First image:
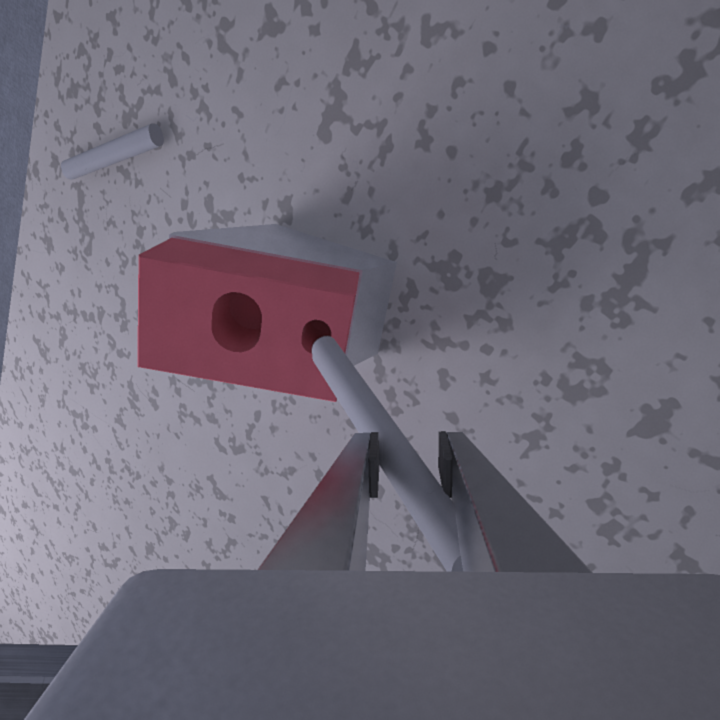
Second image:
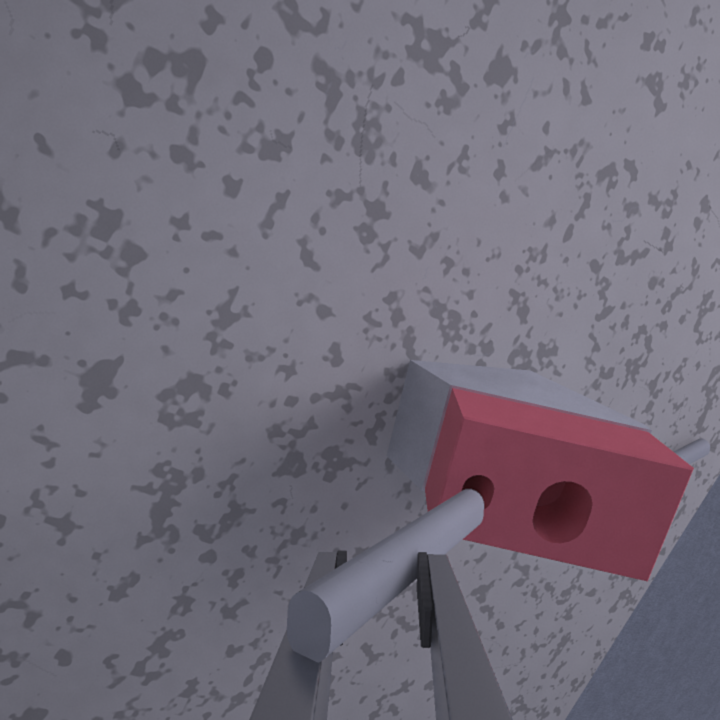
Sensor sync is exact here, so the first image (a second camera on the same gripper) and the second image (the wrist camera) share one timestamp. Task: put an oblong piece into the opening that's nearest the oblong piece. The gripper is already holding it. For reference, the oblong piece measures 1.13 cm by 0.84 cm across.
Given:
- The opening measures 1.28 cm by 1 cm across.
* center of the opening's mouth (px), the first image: [316, 337]
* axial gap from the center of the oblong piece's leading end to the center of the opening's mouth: 10.7 mm
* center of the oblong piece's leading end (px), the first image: [324, 351]
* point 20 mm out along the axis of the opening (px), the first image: [308, 360]
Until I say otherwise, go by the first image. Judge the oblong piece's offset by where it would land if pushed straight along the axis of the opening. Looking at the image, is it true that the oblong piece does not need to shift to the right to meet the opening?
Yes
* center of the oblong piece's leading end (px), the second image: [469, 508]
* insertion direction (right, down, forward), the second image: [0.06, -0.24, 0.97]
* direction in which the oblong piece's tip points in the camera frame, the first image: [-0.41, -0.55, 0.73]
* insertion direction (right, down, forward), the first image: [0.04, -0.40, 0.92]
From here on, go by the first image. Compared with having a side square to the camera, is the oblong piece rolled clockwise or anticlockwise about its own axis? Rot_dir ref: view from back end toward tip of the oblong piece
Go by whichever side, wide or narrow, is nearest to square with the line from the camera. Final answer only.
clockwise
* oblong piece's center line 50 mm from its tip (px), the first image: [395, 455]
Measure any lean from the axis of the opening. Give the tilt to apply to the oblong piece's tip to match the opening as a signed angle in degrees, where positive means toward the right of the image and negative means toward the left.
+29.1°
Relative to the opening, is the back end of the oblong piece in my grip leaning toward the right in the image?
Yes
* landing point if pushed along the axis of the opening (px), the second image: [464, 491]
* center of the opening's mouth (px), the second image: [477, 493]
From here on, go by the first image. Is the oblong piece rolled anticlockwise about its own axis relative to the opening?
yes
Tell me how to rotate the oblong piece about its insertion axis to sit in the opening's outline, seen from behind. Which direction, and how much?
Clockwise, 12.6 degrees
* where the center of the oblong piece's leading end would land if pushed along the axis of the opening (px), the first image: [327, 339]
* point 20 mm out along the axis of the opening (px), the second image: [488, 528]
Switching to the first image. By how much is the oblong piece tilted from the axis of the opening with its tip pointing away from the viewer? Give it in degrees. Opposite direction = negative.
-4.8
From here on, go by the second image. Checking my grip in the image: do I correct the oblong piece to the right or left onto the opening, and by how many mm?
Right, 3.5 mm
